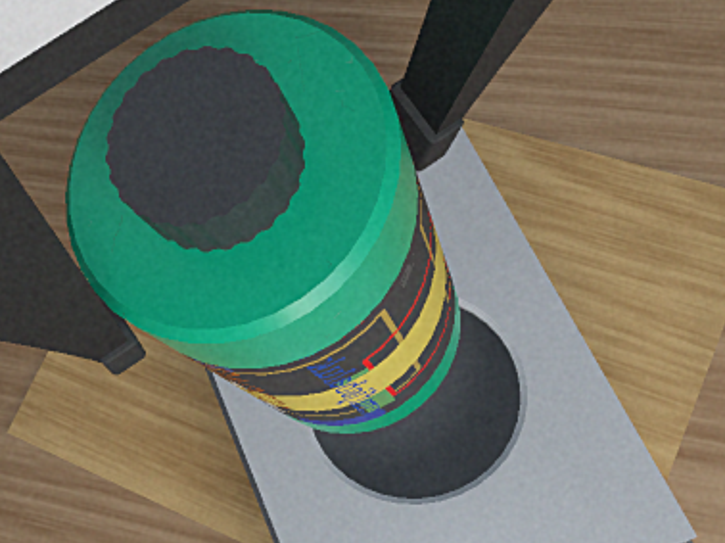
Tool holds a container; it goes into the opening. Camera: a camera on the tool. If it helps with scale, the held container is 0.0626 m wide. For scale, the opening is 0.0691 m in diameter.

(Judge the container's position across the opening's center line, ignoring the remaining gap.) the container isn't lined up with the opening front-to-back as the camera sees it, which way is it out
back, away from the camera
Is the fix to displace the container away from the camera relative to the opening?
No
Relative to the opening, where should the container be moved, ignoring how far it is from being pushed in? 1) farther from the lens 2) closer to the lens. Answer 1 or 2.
2
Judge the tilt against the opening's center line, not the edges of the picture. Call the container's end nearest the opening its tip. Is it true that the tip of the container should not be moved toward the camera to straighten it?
No
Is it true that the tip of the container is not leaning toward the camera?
Yes
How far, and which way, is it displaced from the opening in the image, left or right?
12.3 mm left
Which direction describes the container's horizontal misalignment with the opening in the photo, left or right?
Left
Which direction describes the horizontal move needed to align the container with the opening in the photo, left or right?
Right
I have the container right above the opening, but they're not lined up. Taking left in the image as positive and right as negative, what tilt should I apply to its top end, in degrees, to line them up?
-6°
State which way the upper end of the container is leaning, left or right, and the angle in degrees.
Left, 6 degrees
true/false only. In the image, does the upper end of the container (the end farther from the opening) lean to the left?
true
